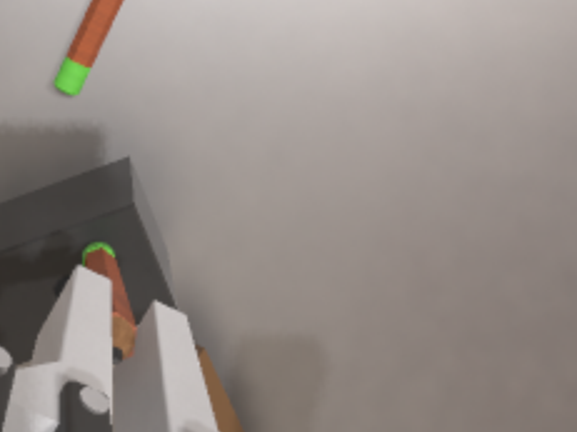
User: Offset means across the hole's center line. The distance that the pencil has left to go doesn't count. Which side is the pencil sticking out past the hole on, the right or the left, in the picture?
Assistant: right

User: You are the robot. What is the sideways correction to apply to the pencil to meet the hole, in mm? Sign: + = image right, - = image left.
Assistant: -8 mm

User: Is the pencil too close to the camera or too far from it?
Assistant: Too close

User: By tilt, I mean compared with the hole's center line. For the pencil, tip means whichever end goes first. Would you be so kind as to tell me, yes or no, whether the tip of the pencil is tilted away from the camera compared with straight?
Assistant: Yes

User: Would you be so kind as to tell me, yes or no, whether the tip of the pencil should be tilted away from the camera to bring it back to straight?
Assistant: No
